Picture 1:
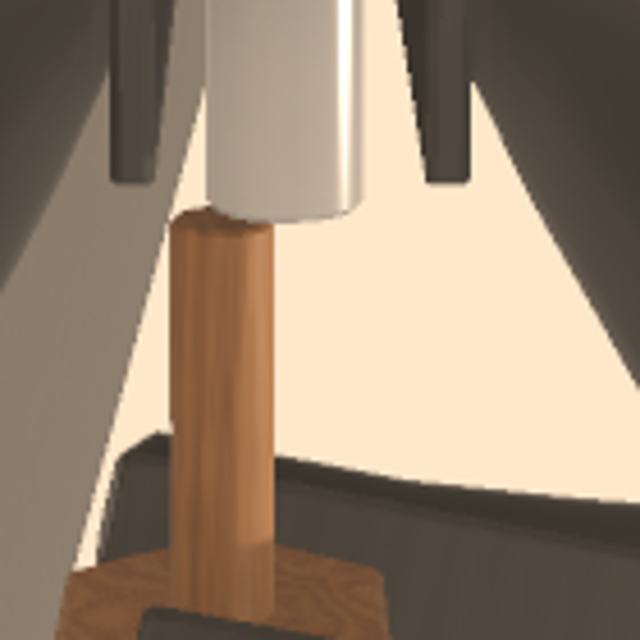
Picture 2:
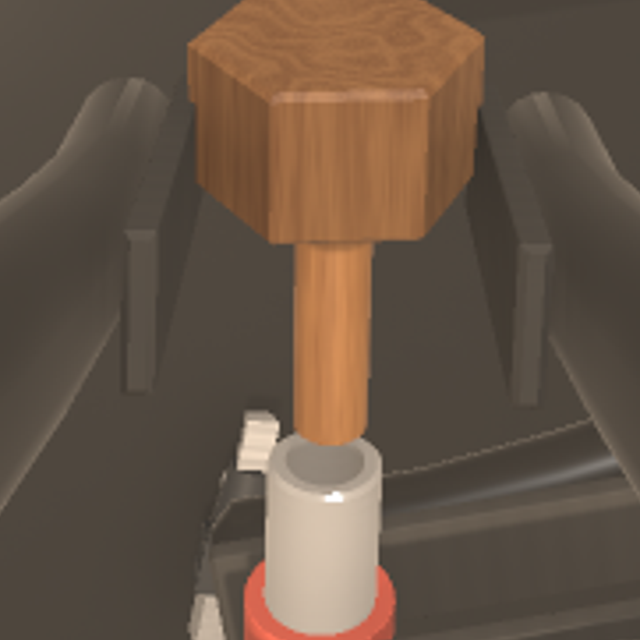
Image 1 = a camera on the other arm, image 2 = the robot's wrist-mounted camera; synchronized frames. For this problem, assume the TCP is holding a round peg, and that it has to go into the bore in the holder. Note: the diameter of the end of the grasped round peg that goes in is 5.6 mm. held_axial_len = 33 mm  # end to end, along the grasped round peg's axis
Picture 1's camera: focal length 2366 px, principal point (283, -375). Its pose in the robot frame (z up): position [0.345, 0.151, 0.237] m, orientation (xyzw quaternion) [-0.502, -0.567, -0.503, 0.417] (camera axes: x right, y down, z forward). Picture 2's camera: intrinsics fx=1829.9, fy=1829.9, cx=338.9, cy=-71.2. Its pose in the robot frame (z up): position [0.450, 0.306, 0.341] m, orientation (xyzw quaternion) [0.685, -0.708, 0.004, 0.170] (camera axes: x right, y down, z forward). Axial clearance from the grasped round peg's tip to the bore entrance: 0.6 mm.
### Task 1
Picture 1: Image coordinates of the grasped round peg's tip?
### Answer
(221, 218)

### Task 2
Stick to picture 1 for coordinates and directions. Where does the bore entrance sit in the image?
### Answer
(284, 204)

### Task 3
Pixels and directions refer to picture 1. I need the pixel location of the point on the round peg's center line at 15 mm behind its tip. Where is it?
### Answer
(222, 493)

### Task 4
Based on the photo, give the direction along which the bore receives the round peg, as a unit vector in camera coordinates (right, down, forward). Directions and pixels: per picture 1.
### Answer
[0.00, -1.00, -0.01]

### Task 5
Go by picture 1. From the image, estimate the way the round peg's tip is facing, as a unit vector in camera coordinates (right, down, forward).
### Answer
[0.00, -1.00, -0.03]

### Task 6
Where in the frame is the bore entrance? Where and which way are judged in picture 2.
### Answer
(325, 460)

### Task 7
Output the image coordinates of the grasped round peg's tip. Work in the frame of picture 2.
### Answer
(330, 424)

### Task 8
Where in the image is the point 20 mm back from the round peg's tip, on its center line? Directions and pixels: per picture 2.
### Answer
(334, 193)

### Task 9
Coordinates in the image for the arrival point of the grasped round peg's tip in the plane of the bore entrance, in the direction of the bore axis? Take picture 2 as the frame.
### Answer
(329, 430)

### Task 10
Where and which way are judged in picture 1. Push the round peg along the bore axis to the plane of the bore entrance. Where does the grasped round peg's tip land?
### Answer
(221, 207)

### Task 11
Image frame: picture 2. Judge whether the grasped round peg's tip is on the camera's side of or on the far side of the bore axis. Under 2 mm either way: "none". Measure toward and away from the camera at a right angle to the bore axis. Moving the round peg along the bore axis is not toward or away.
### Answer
far side

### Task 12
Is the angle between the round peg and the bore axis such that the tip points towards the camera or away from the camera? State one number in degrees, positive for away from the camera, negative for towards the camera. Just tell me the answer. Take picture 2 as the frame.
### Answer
1
